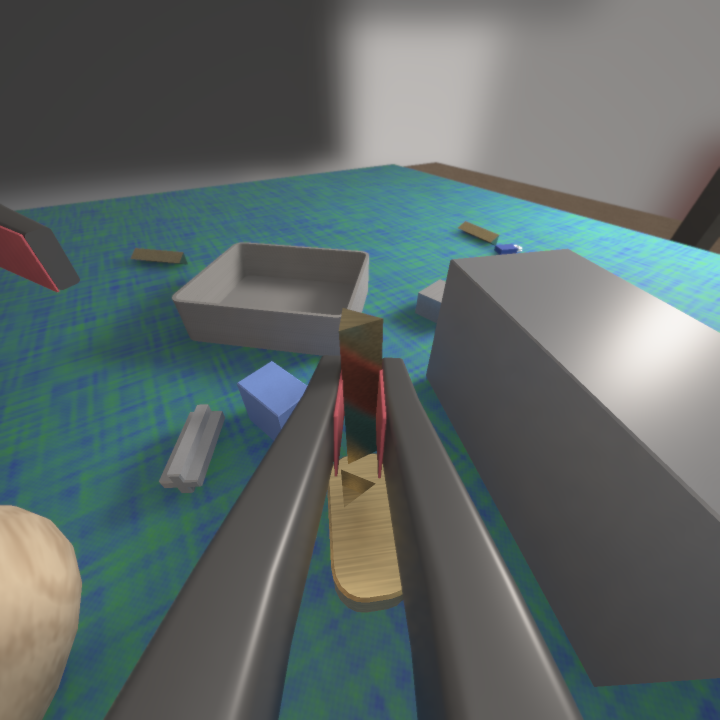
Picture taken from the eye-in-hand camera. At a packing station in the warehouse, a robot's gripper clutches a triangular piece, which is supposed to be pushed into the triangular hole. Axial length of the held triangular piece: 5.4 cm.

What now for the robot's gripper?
Tilt the triangular piece's upper end 6° towards the camera, pivoting on its tip. Roll it 9° counterclockwise, as seen from its upper end. Shift the triangular piece 2.2 mm left and 2.7 mm towards the camera. Then push it straight in.

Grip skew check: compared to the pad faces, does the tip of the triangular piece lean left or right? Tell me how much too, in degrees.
Right, 3°
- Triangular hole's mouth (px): (353, 486)
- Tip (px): (359, 449)
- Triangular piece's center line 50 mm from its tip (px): (355, 332)
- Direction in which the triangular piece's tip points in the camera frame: [0.02, 0.81, 0.58]
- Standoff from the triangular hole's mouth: 23.5 mm
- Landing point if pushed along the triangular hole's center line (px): (358, 479)
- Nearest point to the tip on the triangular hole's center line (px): (353, 455)
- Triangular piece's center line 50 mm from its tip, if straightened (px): (360, 344)
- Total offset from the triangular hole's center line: 3.5 mm
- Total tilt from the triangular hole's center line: 7°
